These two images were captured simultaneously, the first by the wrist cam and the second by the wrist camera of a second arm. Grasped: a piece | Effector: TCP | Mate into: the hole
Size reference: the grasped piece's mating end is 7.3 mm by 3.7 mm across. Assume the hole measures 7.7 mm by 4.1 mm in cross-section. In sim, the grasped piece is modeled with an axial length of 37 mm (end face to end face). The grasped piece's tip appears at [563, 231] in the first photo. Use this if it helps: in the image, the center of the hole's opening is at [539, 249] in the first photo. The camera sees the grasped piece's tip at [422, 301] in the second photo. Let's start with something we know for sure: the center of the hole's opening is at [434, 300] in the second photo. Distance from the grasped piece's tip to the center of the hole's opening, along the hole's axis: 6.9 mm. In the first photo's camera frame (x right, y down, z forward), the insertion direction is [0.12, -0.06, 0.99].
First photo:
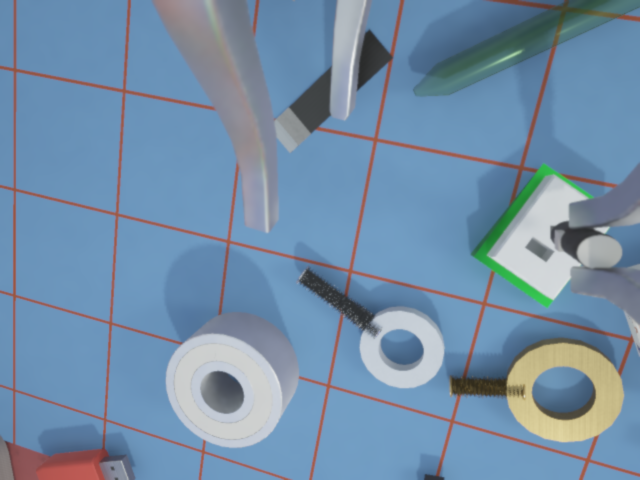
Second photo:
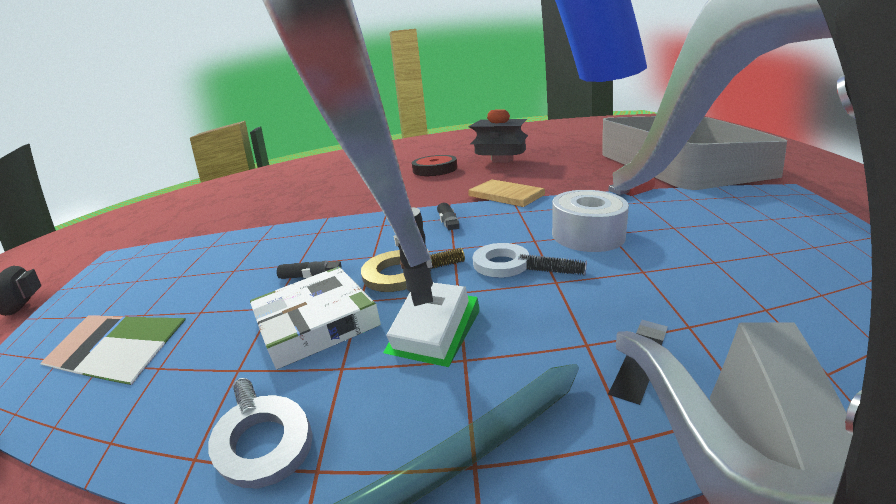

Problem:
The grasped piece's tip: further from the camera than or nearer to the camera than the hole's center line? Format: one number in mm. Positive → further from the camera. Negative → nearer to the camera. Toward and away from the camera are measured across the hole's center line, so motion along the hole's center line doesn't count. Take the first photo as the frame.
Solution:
+3
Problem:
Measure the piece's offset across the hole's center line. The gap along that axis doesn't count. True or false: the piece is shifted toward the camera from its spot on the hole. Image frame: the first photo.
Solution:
False
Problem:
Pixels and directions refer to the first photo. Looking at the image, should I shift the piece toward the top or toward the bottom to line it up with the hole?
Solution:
Shift it toward the bottom of the image.
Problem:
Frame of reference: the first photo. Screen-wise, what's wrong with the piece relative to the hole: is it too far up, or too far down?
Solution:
It's too far up on the screen.
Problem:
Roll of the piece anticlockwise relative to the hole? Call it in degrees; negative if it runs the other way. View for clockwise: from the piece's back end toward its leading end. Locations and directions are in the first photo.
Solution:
+36.3
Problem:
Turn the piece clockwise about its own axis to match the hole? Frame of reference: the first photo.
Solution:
yes
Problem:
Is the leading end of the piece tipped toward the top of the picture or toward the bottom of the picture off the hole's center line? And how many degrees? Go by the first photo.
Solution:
5.6° up
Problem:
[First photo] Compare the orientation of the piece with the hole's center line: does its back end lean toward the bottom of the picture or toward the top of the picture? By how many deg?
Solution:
5.6° down
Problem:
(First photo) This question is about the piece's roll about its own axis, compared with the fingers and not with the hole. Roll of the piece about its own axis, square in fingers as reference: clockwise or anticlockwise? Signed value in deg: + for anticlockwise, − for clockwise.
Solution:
-0.8
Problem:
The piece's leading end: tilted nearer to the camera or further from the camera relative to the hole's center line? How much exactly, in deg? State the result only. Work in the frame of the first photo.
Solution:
4.4° further
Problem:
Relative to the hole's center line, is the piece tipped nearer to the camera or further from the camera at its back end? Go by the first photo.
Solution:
nearer
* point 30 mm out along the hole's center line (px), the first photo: [573, 258]
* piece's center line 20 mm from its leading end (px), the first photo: [580, 241]
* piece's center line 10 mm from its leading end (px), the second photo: [418, 279]
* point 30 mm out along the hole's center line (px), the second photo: [417, 240]
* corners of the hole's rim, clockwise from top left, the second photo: [427, 295], [445, 297], [441, 305], [423, 302]
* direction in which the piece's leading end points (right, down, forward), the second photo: [0.11, 0.82, 0.56]
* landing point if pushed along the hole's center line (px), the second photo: [426, 313]
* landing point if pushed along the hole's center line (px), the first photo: [556, 230]
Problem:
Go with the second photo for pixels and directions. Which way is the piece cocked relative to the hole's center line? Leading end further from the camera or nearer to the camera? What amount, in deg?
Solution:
4.8° nearer
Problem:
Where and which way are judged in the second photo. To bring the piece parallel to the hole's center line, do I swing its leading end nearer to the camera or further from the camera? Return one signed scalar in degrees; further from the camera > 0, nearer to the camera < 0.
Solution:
+4.8
